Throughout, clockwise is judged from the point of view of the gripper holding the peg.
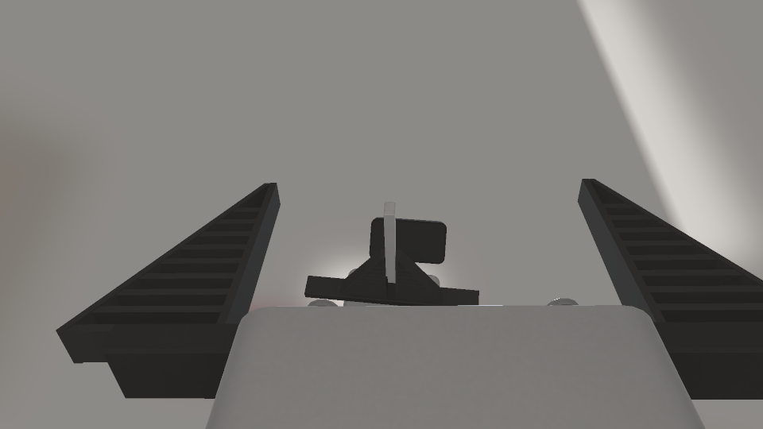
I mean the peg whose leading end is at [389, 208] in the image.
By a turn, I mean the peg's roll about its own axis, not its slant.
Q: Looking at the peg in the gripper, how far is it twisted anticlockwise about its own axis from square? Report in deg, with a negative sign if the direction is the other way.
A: -3
